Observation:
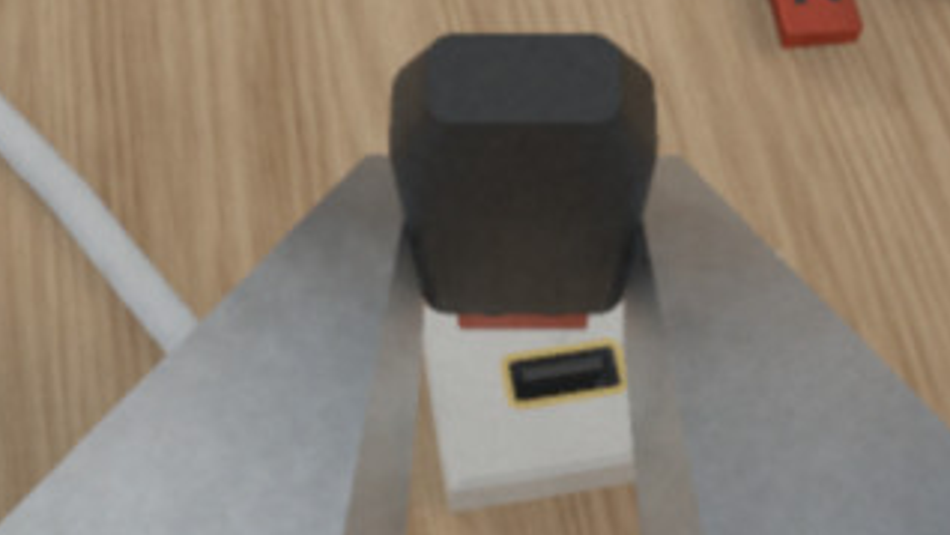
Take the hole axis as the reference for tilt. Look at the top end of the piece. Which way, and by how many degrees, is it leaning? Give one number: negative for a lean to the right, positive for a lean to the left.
+3°

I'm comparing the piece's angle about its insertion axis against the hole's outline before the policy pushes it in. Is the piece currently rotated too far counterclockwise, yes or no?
No.

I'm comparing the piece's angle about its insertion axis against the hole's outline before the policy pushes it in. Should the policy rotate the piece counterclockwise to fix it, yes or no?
Yes.

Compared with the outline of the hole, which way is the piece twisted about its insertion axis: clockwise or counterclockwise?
It's twisted clockwise.

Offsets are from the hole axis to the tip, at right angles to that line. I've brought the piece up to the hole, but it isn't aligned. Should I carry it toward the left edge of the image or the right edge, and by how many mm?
The right edge, 5.9 mm

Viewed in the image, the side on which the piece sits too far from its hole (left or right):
Left

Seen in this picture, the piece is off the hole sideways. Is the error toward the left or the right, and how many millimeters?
Toward the left, 5.9 mm

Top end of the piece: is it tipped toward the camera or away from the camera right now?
toward

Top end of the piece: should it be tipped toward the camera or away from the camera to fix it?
away

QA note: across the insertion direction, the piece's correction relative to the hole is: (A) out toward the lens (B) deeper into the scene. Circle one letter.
B

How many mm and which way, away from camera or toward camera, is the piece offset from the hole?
5.4 mm toward the camera.
